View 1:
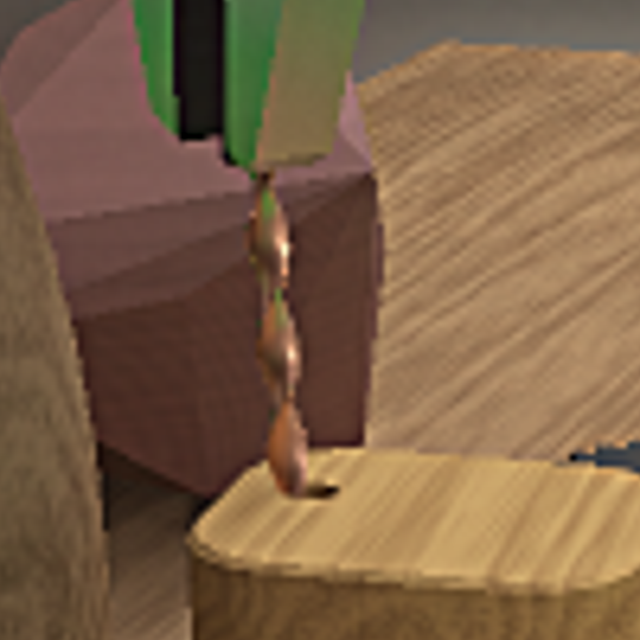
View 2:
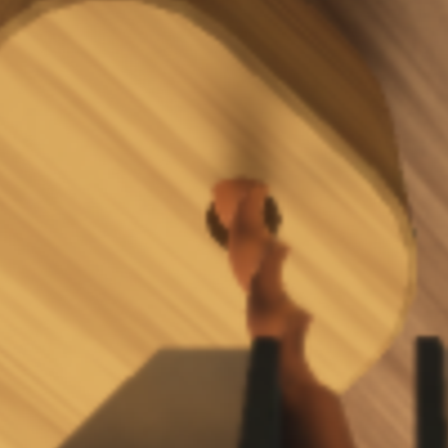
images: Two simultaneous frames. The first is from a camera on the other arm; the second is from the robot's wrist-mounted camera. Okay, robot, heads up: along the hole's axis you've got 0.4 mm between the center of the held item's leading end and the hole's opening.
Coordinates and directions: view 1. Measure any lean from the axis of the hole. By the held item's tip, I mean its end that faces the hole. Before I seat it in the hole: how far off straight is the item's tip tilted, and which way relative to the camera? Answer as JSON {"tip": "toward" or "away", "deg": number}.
{"tip": "toward", "deg": 5}
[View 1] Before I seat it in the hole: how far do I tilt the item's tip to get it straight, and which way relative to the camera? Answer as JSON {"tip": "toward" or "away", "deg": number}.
{"tip": "away", "deg": 5}
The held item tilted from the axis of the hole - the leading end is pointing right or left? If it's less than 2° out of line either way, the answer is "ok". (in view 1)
Right
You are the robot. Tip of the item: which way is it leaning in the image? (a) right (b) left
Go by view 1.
a
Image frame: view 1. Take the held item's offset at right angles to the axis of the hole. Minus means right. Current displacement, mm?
2 mm
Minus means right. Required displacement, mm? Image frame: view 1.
-2 mm
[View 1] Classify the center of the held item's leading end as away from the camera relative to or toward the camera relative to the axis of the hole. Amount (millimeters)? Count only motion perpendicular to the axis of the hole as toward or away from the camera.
Toward, 1 mm
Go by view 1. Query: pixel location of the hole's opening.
[311, 492]
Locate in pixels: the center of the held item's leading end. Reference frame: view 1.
[290, 493]
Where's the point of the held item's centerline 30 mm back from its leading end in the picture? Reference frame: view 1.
[264, 207]
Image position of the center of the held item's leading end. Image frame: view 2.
[240, 189]
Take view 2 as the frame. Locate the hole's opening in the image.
[243, 219]
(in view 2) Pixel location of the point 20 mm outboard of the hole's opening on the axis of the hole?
[245, 338]
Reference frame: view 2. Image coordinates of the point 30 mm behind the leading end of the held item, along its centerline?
[294, 372]
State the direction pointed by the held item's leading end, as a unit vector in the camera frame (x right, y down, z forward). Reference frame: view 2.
[-0.16, -0.47, 0.87]
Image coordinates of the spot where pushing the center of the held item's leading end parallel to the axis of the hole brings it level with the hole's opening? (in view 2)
[240, 187]
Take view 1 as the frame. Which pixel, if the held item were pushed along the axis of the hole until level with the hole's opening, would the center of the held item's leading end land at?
[290, 496]
